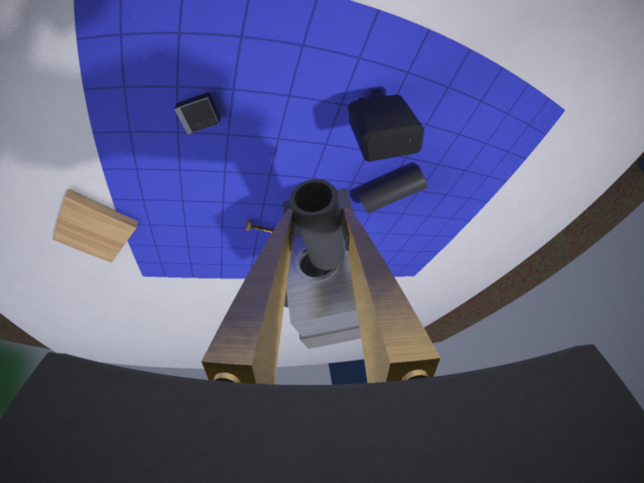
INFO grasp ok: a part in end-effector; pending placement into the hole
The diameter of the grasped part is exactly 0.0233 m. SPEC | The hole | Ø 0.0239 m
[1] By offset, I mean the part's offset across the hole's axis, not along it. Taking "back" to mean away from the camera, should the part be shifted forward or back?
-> forward

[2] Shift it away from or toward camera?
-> Toward

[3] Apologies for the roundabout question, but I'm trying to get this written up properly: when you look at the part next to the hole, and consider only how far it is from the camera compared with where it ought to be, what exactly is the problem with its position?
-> It's too far from the camera

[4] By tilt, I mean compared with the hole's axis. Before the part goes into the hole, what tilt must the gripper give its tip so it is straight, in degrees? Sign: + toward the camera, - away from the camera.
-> +2.7°

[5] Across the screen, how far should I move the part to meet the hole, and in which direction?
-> 7.5 mm to the left
